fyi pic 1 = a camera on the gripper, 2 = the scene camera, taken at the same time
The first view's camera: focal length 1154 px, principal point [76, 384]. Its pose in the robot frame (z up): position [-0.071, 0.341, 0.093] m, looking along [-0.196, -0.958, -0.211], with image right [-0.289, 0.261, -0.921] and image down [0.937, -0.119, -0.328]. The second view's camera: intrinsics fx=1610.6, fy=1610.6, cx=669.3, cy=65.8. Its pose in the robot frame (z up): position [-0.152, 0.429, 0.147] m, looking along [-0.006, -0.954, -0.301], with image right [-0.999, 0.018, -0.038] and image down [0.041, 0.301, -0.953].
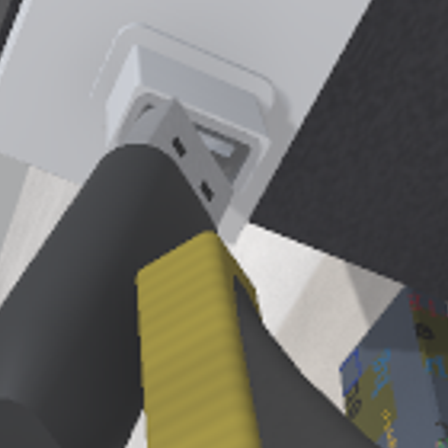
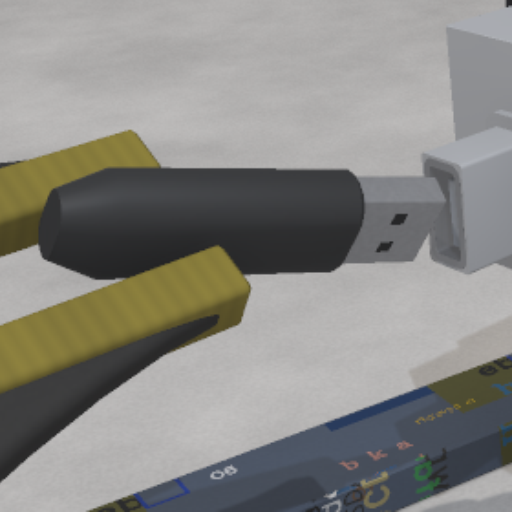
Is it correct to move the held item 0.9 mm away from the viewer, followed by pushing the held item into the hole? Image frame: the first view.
No. Tilt the held item's back end 19 deg to the right, pivoting on its tip. Turn it 32 deg anticlockwise, as seen from its back end. Then make that move, and push it straight in.
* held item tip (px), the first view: [188, 153]
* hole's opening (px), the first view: [188, 145]
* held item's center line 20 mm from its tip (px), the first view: [133, 250]
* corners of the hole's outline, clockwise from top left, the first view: [145, 101], [253, 146], [230, 187], [124, 144]
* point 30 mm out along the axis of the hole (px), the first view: [212, 284]
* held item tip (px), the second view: [425, 219]
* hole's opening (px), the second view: [445, 213]
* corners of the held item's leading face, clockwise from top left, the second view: [436, 175], [448, 201], [414, 262], [403, 237]
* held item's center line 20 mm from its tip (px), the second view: [282, 221]
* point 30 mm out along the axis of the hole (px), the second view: [252, 290]
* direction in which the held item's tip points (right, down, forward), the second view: [0.79, 0.05, 0.61]
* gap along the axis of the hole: 3.9 mm
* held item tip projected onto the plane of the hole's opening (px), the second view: [448, 210]
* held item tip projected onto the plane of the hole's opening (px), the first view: [186, 138]
